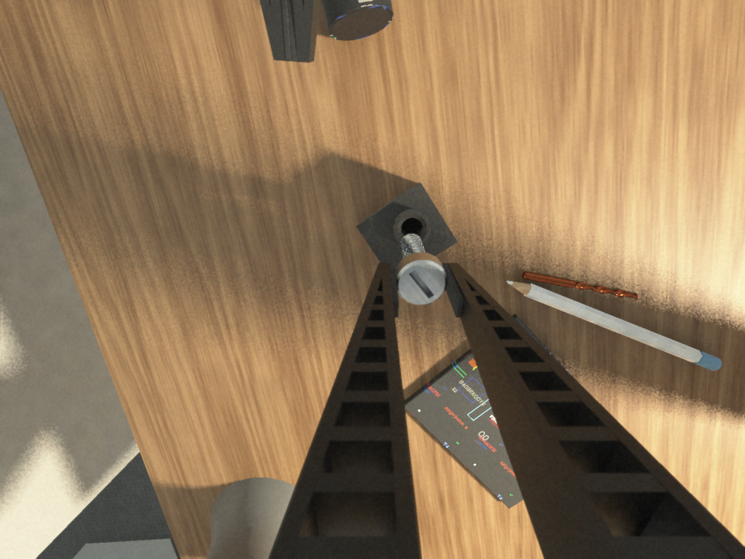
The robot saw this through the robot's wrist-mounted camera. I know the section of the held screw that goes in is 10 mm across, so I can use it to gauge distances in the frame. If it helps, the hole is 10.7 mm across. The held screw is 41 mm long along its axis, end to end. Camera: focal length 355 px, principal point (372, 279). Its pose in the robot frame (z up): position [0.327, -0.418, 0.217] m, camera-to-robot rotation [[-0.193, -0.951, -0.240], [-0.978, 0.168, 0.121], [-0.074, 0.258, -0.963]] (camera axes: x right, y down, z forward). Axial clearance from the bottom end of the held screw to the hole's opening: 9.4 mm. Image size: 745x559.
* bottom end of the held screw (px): (410, 242)
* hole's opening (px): (412, 229)
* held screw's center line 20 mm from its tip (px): (415, 260)
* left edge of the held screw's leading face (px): (400, 243)
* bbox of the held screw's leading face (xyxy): [400, 233, 421, 252]
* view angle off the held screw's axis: 23°
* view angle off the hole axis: 7°
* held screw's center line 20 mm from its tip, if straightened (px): (412, 250)
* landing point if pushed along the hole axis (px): (410, 239)
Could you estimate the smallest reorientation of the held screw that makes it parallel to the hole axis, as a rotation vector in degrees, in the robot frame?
[-2, 13, 0]
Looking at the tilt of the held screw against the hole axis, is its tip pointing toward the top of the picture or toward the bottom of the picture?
up
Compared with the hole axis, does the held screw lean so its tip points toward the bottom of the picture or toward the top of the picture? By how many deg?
13° up
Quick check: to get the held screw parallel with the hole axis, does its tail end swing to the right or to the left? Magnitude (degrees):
4° left
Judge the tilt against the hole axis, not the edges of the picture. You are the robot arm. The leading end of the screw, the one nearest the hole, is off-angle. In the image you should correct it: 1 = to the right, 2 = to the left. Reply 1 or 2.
1
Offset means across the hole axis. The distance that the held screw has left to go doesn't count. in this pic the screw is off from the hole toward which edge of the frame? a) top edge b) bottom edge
b
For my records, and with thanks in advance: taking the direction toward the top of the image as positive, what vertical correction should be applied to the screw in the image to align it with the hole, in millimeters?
+5.2 mm
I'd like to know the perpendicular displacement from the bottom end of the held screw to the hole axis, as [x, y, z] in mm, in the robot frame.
[5.0, -1.7, 0.0]
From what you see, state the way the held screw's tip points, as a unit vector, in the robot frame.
[0.23, 0.03, -0.97]
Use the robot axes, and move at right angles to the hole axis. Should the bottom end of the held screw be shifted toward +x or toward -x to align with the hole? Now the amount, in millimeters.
5.0 mm +x
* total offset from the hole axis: 5.3 mm
